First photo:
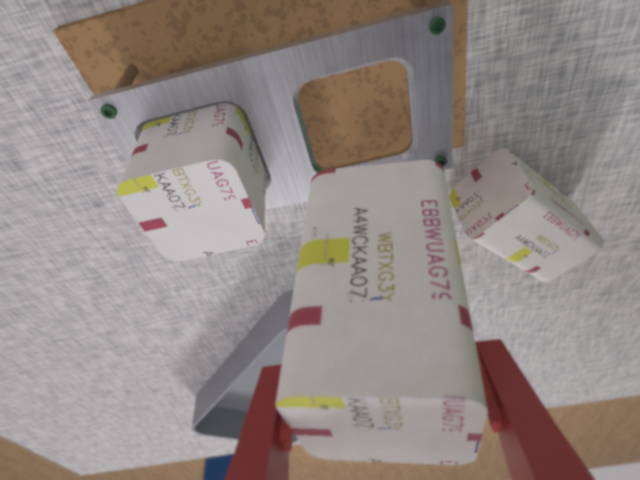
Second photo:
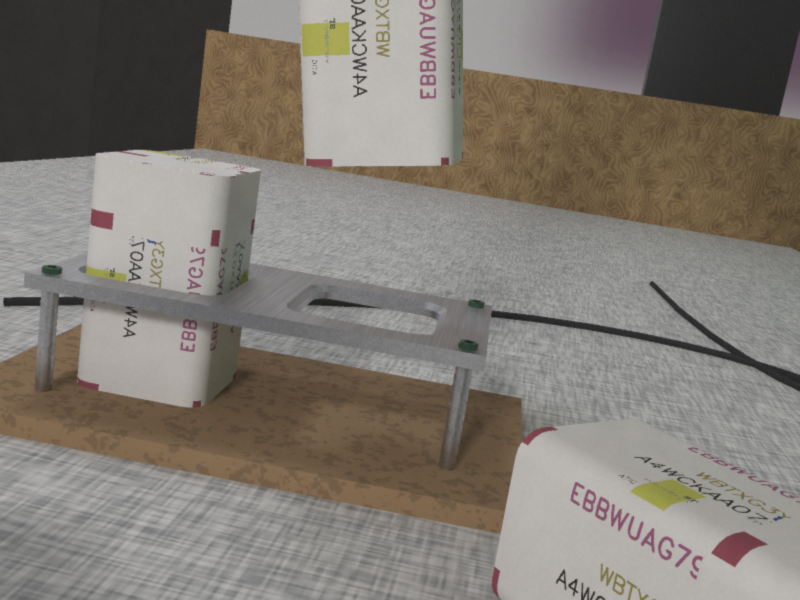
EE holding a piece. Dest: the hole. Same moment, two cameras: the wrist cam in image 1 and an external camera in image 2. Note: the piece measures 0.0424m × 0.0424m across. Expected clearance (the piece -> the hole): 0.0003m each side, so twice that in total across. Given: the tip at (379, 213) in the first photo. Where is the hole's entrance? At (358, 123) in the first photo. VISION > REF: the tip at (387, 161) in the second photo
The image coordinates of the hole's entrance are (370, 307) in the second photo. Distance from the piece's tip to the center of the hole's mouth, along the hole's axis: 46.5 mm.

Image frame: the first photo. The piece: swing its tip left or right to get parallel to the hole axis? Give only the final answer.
left
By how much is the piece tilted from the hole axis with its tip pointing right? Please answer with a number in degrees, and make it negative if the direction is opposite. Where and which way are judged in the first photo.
10
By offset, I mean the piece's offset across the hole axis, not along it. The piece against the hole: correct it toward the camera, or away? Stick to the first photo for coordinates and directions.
toward the camera
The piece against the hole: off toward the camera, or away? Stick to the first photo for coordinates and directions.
away
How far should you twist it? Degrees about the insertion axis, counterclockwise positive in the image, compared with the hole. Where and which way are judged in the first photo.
+2
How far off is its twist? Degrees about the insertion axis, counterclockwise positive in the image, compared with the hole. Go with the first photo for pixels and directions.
-2
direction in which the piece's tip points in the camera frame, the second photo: [0.02, 0.98, 0.20]
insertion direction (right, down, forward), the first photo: [-0.07, -0.70, 0.71]
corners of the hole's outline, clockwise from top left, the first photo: (294, 87), (407, 58), (414, 154), (319, 176)
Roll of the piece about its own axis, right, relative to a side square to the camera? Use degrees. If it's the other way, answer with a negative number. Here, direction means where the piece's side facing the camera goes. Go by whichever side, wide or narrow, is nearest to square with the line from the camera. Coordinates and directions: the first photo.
-5
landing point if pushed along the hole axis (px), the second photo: (364, 312)
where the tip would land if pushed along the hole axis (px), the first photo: (360, 140)
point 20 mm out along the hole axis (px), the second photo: (379, 245)
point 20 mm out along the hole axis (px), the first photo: (366, 150)
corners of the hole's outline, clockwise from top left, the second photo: (288, 309), (318, 283), (442, 305), (431, 335)
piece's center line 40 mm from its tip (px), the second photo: (384, 21)
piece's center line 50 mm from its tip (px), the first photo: (381, 346)
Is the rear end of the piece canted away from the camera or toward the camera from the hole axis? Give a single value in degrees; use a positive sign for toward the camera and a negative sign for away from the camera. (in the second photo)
-1
